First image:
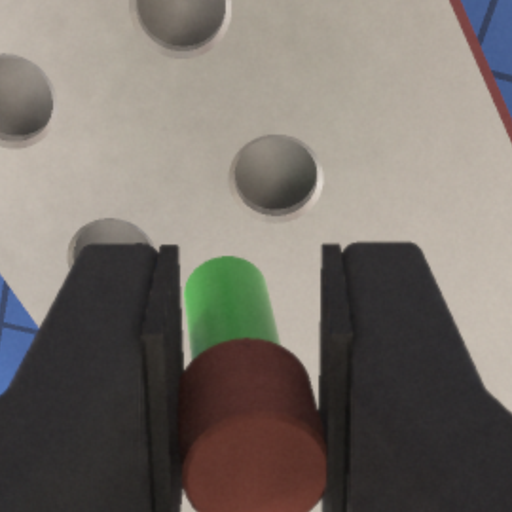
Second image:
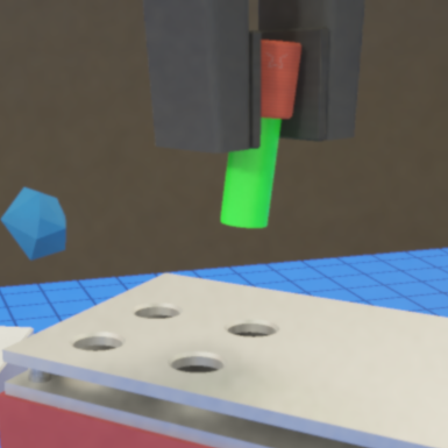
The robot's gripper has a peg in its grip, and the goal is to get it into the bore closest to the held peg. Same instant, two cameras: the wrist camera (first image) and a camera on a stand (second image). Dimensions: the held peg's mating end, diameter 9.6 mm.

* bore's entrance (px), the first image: (275, 179)
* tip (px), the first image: (225, 293)
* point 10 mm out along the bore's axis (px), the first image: (276, 211)
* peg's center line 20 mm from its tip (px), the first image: (242, 387)
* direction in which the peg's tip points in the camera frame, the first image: [-0.10, -0.54, 0.84]
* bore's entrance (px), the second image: (251, 327)
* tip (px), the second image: (243, 223)
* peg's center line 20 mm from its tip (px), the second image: (256, 122)
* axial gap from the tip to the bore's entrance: 24.9 mm
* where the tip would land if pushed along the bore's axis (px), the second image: (239, 336)
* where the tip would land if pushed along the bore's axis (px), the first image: (231, 204)
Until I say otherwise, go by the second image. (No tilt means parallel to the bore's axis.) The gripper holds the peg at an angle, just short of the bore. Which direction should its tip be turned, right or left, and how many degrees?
Right, 5 degrees
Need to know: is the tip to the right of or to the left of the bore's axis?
left
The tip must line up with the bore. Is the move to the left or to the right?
right
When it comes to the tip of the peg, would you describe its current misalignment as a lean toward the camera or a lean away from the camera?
Toward
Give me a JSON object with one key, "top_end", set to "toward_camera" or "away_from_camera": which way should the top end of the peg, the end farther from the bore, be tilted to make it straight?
{"top_end": "toward_camera"}
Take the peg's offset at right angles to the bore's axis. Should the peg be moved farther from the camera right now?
Yes
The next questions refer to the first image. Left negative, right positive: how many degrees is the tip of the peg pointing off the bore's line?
-6°
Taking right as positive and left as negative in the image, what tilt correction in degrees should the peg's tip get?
6°
